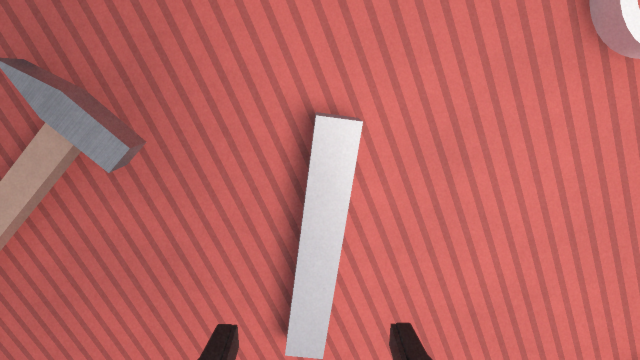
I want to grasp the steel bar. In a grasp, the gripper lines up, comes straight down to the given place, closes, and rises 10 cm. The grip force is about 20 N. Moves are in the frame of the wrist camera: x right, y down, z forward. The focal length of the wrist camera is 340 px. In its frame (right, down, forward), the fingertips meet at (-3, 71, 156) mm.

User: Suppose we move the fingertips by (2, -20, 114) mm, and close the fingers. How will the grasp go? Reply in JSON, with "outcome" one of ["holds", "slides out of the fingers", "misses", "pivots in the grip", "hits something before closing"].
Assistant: {"outcome": "holds"}

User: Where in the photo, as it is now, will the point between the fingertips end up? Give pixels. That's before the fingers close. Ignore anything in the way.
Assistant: (319, 243)

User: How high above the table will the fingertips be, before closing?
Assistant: 8 mm
